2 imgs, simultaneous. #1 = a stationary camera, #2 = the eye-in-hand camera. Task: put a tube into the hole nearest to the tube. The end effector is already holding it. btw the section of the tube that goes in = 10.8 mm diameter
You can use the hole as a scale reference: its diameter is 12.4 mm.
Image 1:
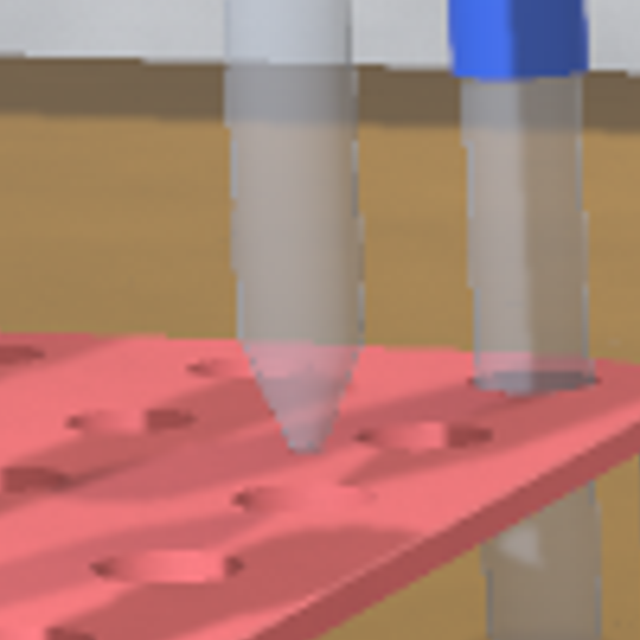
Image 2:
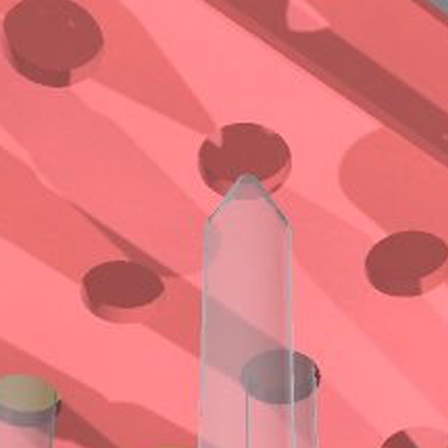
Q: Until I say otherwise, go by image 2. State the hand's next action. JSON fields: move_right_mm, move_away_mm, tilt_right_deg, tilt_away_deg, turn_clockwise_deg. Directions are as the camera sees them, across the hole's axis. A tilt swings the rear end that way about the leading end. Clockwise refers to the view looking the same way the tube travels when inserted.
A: {"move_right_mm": -0.4, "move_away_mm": 0.4, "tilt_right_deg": 0, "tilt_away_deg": 0, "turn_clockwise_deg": 0}
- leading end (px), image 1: [306, 449]
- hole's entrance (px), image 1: [303, 498]
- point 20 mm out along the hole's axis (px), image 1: [292, 268]
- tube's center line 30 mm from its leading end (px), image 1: [291, 103]
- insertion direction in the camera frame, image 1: [0.06, 1.00, 0.05]
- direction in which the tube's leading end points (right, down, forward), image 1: [0.05, 1.00, 0.05]
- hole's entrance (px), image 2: [244, 162]
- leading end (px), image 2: [247, 182]
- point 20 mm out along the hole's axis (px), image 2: [244, 270]
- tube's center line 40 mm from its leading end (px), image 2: [246, 418]
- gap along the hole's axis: 4.3 mm
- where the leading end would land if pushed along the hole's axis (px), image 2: [247, 160]
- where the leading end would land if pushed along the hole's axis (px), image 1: [308, 498]
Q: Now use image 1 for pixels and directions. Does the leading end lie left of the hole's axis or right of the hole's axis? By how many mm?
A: right, 0.5 mm
